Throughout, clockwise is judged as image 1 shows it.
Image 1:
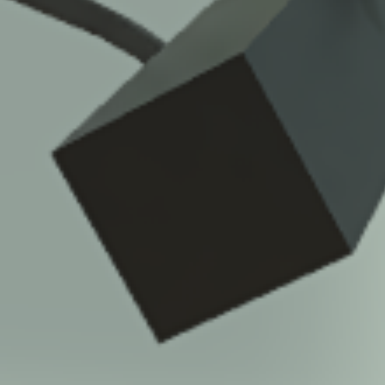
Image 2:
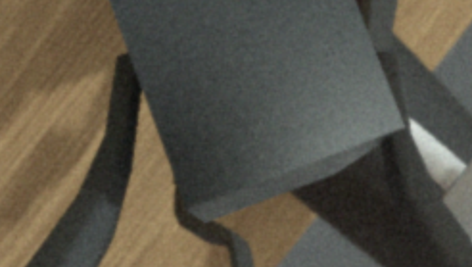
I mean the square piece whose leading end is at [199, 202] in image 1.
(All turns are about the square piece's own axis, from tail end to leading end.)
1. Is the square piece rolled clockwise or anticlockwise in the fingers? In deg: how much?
21 degrees clockwise
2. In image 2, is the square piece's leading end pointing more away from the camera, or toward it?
away
